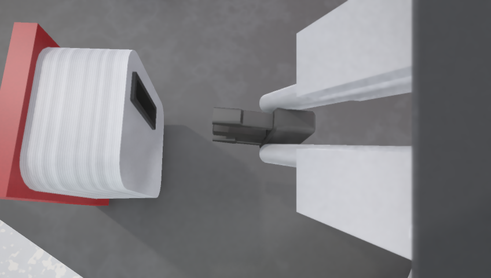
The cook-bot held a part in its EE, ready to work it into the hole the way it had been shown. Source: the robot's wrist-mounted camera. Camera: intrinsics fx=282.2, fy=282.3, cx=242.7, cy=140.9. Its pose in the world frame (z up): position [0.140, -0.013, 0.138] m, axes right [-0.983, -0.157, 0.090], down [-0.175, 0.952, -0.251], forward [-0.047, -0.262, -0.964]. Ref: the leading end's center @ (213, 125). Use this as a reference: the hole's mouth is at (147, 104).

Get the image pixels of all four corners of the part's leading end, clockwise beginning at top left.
(213, 106), (213, 128), (212, 141), (212, 122)
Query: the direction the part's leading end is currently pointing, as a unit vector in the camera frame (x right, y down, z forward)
[-0.99, -0.09, -0.08]
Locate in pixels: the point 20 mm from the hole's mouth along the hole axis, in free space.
(195, 105)
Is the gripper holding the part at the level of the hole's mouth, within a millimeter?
no
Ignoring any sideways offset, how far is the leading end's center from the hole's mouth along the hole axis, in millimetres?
27 mm
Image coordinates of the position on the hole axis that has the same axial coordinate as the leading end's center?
(213, 105)
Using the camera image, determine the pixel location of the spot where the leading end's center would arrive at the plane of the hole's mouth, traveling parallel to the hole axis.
(144, 125)
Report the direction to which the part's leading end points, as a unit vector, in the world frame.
[1.00, 0.09, 0.01]
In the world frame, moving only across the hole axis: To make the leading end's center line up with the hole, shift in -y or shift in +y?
-y
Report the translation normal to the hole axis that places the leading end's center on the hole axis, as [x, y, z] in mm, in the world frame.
[1.8, -9.8, -2.4]
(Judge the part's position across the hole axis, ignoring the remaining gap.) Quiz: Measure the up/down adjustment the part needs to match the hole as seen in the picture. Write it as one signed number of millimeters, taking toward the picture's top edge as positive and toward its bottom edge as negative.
+9 mm
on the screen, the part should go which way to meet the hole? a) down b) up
b
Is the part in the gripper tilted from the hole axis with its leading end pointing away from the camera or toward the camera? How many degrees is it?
away, 1°
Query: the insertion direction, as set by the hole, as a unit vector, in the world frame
[0.98, 0.18, 0.00]
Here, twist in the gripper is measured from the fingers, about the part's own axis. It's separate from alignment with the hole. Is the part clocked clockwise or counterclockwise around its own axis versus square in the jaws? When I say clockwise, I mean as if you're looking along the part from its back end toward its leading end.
clockwise
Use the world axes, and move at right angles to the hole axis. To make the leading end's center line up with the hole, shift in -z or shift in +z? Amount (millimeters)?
-z, 2 mm
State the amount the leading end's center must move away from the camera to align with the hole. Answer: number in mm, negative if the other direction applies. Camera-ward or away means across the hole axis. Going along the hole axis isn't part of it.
6
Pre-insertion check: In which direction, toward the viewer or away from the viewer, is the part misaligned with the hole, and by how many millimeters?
Toward the viewer, 6 mm
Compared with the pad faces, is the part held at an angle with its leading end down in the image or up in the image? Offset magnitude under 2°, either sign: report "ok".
up
